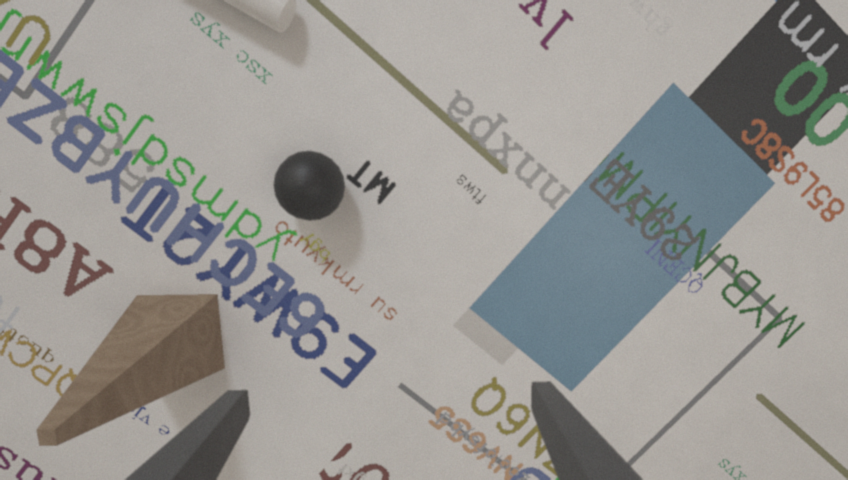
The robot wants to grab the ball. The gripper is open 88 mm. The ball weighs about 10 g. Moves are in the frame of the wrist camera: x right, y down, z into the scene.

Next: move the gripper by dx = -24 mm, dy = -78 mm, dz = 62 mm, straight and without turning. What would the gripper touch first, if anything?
Nothing

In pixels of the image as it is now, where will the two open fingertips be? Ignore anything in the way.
[248, 178] and [445, 173]
